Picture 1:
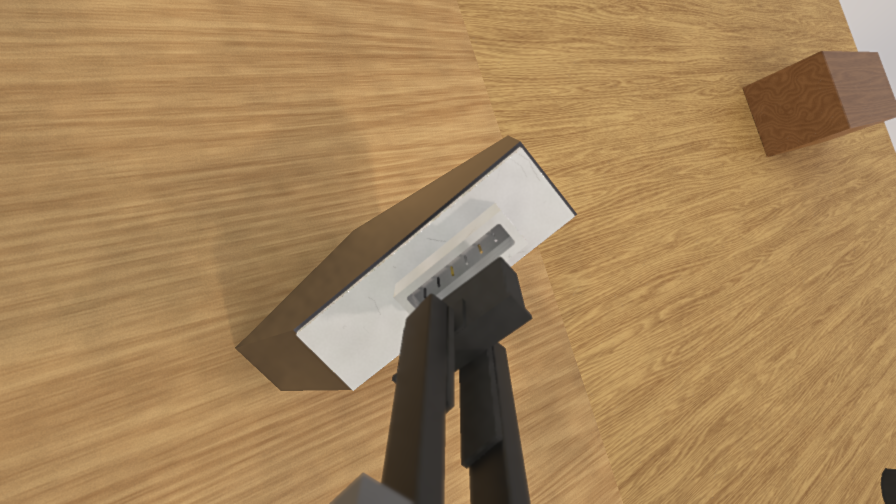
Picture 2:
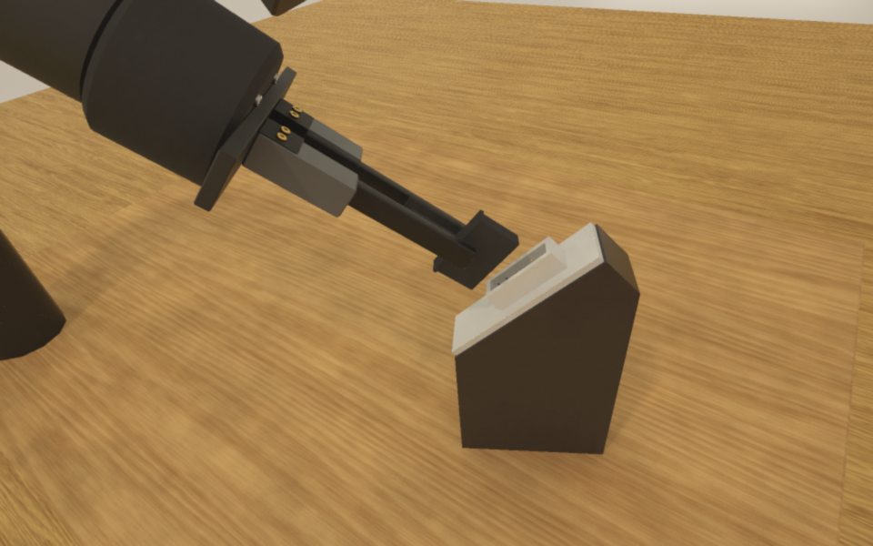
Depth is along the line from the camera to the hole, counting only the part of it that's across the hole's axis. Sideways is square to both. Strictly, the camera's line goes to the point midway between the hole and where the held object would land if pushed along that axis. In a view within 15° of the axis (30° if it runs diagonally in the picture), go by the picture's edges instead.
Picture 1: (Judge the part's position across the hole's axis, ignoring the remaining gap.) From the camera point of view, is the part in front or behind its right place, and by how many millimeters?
Behind, 5.7 mm
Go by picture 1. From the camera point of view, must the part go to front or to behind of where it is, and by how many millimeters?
To front, 5.7 mm
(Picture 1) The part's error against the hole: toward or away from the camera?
Away
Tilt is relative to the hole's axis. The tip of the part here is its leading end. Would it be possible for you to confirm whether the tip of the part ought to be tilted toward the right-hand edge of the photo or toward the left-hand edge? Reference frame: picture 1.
It ought to be tilted toward the left-hand edge.
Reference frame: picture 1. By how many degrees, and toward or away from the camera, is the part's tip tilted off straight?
8 degrees, toward the camera.
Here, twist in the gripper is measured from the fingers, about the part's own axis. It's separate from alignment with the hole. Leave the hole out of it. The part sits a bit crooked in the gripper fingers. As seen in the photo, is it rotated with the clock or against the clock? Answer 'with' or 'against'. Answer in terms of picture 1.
with
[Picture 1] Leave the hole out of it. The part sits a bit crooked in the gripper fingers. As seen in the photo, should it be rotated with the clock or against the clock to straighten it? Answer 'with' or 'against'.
against
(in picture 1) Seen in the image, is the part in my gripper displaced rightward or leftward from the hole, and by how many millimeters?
Leftward, 2.2 mm
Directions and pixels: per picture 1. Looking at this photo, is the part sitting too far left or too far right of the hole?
It's sitting too far left.
